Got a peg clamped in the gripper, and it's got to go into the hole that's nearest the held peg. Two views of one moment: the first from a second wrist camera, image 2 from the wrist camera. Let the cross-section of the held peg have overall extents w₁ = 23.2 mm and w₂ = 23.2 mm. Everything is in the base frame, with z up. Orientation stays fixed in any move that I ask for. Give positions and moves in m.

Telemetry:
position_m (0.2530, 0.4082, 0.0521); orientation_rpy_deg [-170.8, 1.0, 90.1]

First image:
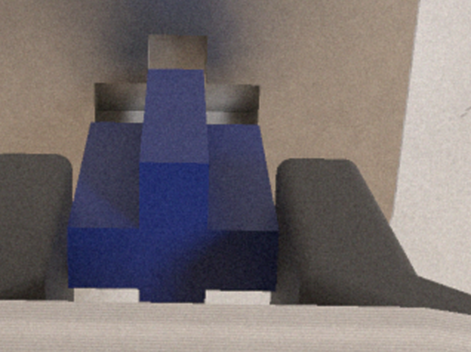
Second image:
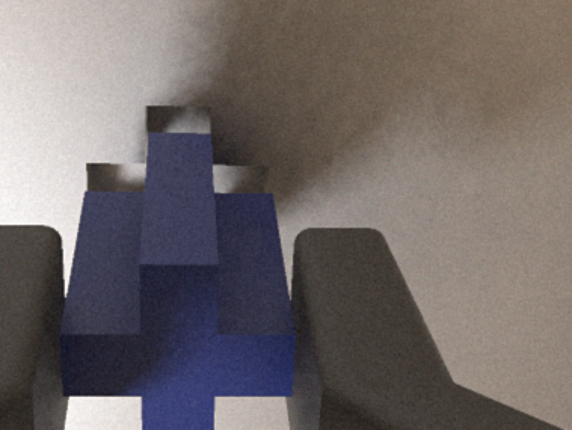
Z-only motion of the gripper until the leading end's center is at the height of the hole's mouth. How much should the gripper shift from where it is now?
(0.0000, 0.0000, -0.0111)
